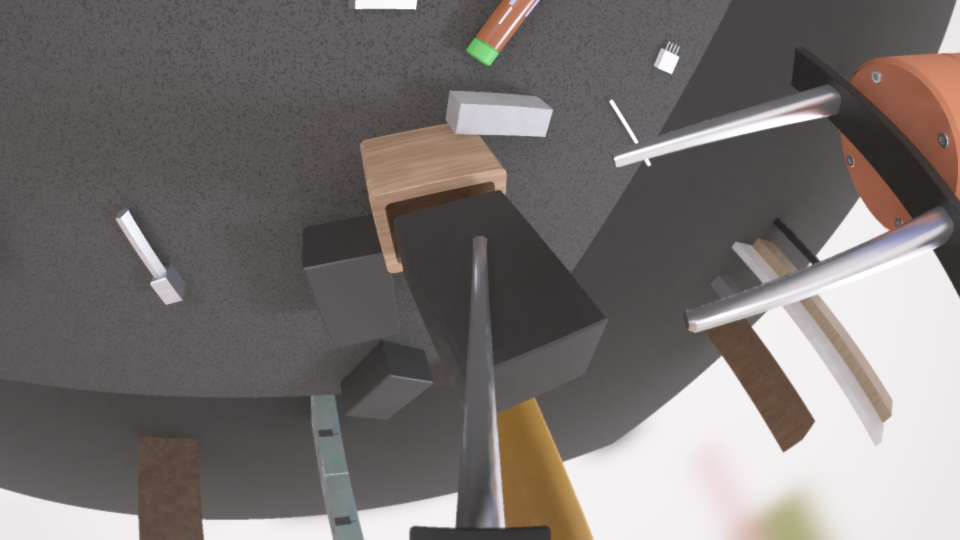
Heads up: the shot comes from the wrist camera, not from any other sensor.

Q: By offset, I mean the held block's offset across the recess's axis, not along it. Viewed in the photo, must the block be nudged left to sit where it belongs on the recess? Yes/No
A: Yes

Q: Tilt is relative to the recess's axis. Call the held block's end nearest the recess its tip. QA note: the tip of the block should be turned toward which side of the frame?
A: Right

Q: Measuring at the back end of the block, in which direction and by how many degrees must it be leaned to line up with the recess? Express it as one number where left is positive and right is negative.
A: +5°
